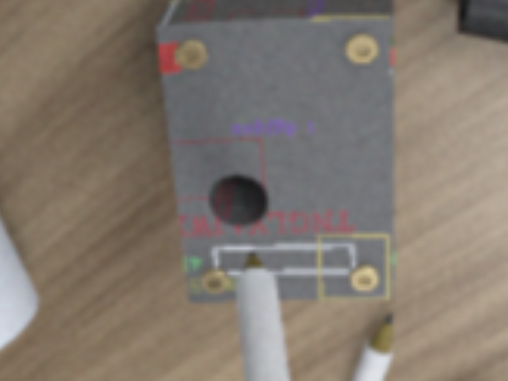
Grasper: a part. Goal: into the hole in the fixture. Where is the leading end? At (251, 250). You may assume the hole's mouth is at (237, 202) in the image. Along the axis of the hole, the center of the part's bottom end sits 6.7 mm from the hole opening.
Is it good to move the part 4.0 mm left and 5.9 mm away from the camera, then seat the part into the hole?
No. That move goes the wrong way. Tilt the part's back end 9° left and 4° toward the camera, pivoting on its leading end. Move the part 4.0 mm left and 5.9 mm toward the camera. Then push it straight in.
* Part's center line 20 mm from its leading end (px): (259, 318)
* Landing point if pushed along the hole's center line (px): (254, 232)
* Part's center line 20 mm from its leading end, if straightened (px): (242, 310)
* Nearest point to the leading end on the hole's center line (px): (234, 219)
